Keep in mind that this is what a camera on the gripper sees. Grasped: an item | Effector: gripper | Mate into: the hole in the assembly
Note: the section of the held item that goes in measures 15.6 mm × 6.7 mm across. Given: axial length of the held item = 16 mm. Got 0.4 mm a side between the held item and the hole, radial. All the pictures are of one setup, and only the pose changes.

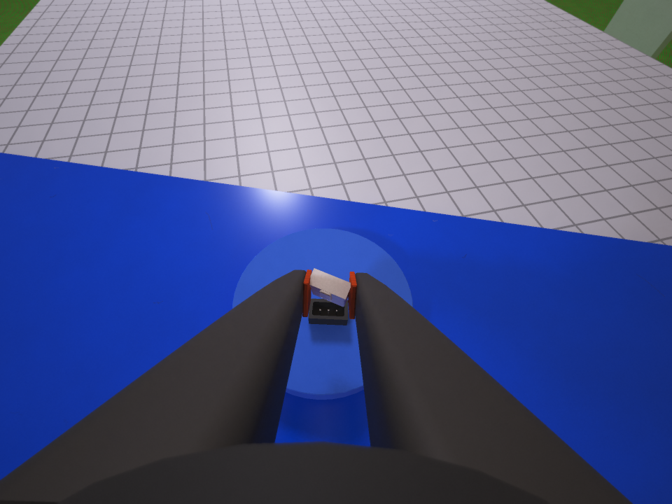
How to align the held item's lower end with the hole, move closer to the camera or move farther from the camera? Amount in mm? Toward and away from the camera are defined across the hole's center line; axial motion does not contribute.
farther, 2 mm

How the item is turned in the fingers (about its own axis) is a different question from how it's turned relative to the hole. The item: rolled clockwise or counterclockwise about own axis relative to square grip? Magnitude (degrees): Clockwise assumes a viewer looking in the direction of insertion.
clockwise, 21°
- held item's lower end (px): [330, 294]
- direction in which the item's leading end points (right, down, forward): [0.02, 0.41, 0.91]

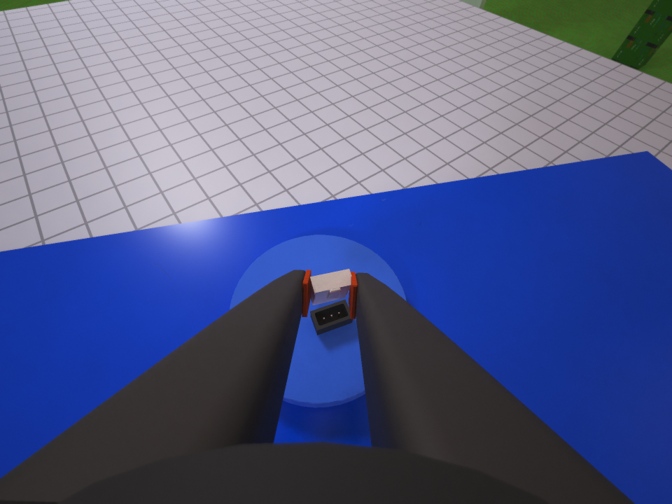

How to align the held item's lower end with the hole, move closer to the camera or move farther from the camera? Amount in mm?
farther, 1 mm

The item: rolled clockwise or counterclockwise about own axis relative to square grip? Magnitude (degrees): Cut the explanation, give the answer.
counterclockwise, 19°
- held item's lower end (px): [327, 295]
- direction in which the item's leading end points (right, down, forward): [-0.16, 0.51, 0.85]

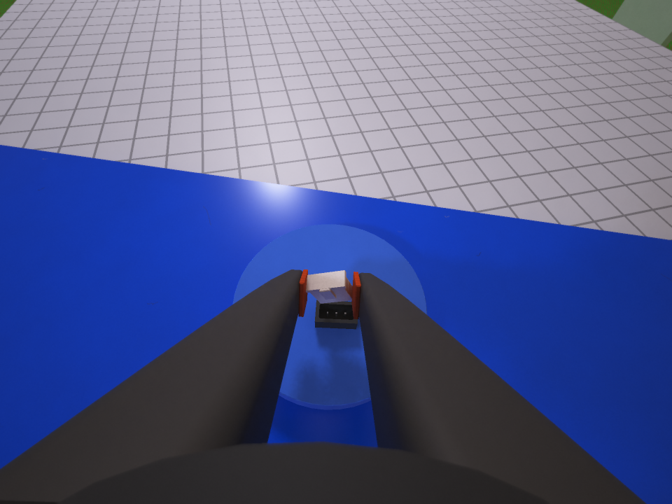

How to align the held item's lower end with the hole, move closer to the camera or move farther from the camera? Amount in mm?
closer, 4 mm

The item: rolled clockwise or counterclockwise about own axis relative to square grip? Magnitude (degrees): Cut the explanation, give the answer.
counterclockwise, 1°
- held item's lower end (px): [336, 295]
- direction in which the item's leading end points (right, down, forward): [0.31, 0.51, 0.80]

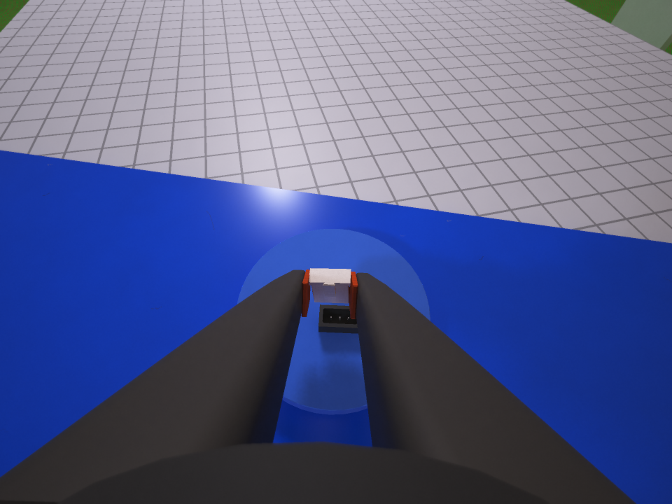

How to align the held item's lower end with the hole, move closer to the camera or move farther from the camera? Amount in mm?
closer, 4 mm

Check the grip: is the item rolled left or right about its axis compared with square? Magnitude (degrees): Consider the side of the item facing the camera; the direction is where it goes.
left, 2°
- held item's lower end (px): [332, 296]
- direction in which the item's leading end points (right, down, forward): [0.05, 0.67, 0.74]

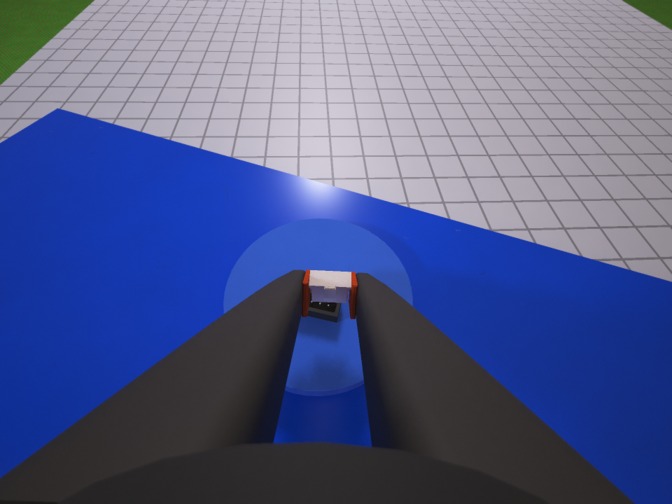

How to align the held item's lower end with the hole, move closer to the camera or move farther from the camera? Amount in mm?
farther, 2 mm

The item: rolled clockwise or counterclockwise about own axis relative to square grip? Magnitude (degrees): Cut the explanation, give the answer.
0°
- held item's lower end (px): [329, 295]
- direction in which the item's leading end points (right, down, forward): [-0.04, 0.57, 0.82]

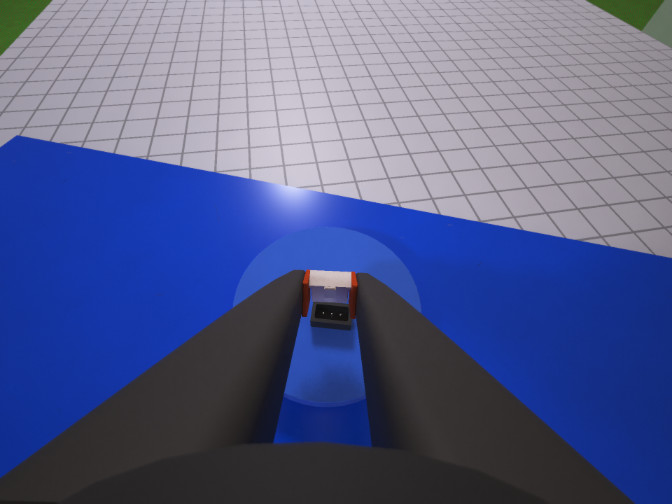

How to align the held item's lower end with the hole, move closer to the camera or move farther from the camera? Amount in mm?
closer, 2 mm

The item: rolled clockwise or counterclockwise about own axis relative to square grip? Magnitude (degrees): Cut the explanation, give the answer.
0°
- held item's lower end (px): [329, 295]
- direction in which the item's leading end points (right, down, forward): [-0.04, 0.57, 0.82]

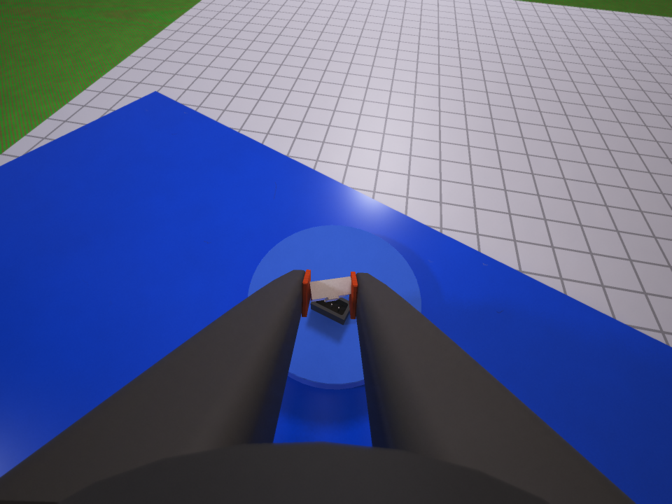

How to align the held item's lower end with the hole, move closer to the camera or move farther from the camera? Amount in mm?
farther, 6 mm

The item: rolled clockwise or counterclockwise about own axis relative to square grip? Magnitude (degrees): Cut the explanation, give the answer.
counterclockwise, 12°
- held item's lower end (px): [326, 292]
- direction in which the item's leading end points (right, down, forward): [-0.16, 0.25, 0.95]

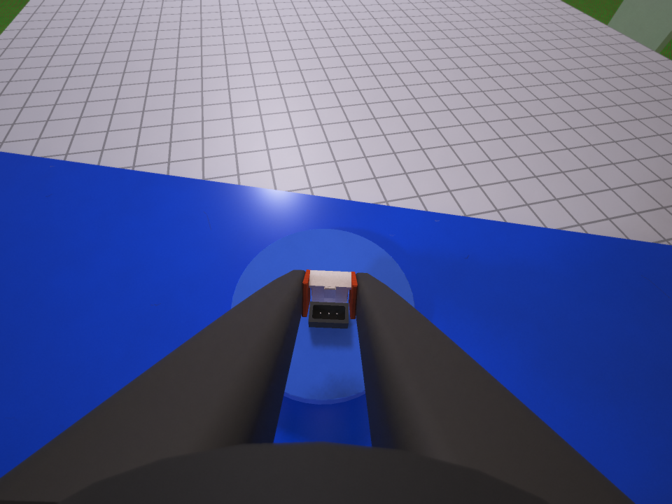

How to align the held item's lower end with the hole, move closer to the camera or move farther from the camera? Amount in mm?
0 mm

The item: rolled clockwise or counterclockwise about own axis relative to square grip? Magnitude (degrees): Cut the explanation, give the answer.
0°
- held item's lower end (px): [329, 295]
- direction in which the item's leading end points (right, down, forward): [-0.04, 0.57, 0.82]
